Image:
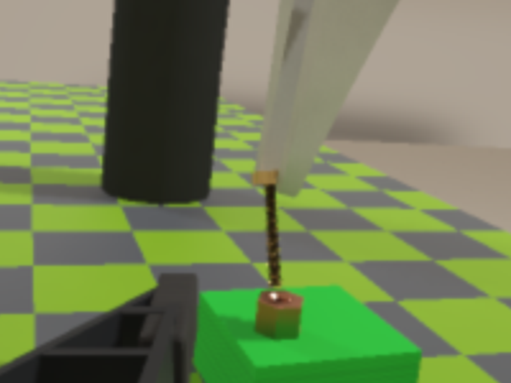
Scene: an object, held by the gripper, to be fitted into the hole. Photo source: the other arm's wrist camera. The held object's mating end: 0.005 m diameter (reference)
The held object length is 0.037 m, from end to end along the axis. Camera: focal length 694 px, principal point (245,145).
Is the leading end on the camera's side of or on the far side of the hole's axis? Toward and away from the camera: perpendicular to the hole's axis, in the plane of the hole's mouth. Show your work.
Leading end at (275,286), hole at (281,297)
Gap along the axis ≈ 0.8 mm
Pushed straight in, it lands at (275,289)
Its miss has a component of 8.1 px away from the camera
Scale that way ≈ 1.16 px/mm
Offset = 8.1 / 1.16 = 7.0 mm
So: far side
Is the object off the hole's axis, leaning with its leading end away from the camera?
no
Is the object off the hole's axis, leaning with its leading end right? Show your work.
Leading end at (275,286)
30 mm back along its center line: (270,194)
If it were straight, that would be at (284,197)
The difference has a component of 15.0 px left
At about 3.1 px/mm, that's 15.0 / 3.1 = 4.8 mm
Its top leans asin(4.8 / 30) = 9° that way, so its leading end points right
So: yes
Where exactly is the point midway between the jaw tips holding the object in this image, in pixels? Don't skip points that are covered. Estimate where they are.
(273,190)
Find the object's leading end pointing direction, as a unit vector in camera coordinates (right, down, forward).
[0.05, 0.99, -0.10]
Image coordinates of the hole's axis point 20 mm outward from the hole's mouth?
(287,236)
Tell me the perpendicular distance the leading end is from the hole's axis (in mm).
7.3 mm
